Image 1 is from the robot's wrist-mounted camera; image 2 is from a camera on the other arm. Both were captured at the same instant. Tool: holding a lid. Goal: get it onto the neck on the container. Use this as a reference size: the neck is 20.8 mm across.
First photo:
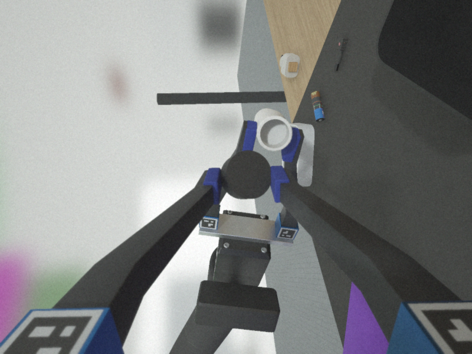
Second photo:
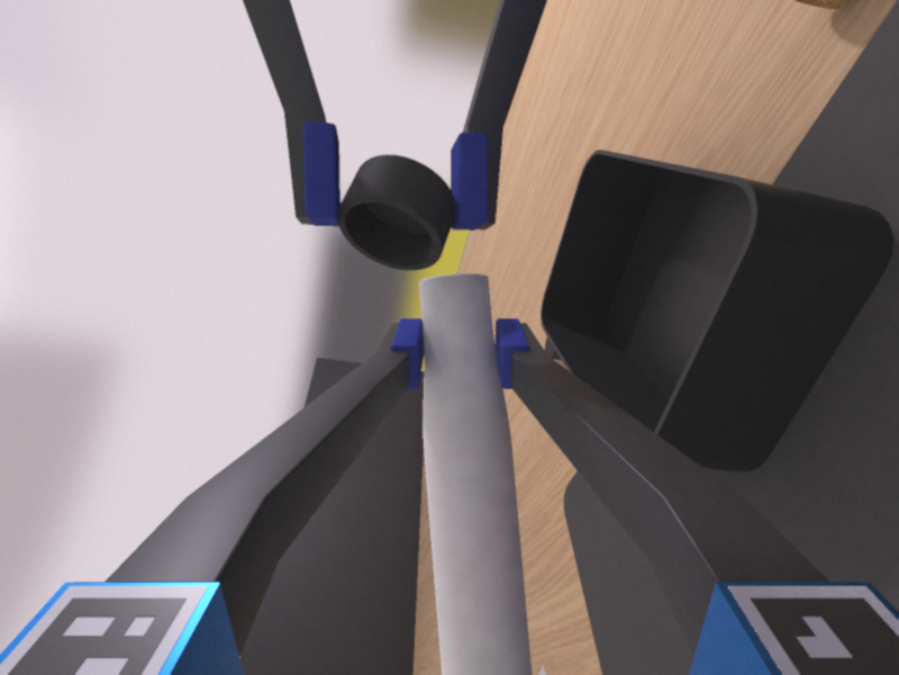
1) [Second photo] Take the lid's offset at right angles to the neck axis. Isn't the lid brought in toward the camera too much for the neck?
Yes

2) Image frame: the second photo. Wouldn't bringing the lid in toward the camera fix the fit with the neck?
No

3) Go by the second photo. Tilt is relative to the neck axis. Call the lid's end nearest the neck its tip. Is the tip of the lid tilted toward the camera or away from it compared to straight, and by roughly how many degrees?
Toward the camera, 26°

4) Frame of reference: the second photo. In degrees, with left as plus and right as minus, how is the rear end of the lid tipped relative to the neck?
-21°

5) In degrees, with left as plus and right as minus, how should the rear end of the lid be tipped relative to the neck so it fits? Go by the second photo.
+21°

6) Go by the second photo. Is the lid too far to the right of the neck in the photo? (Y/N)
N

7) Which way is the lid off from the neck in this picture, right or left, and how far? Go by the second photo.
Left, 16.2 mm

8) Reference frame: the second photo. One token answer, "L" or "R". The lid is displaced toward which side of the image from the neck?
L
